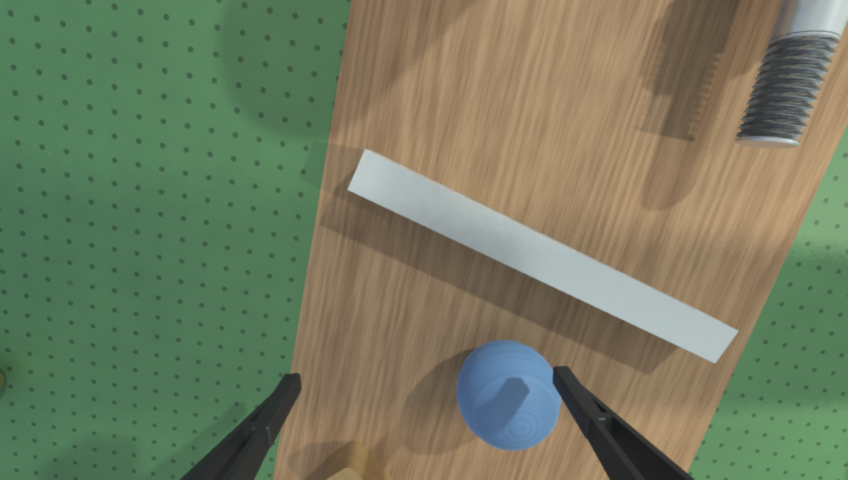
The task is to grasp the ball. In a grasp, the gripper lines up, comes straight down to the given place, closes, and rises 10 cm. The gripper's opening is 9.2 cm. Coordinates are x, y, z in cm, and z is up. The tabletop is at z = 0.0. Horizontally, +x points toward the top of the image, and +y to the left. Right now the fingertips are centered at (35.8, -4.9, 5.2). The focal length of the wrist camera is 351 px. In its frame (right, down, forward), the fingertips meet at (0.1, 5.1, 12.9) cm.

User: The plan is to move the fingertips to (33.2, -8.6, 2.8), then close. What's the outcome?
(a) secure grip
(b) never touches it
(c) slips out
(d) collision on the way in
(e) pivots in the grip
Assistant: a

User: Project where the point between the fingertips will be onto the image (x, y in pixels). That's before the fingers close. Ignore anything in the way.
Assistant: (509, 396)

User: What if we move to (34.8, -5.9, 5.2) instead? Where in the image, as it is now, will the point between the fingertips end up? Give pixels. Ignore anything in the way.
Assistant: (454, 399)

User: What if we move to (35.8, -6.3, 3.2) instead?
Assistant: (460, 350)

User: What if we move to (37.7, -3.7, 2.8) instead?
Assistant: (398, 303)
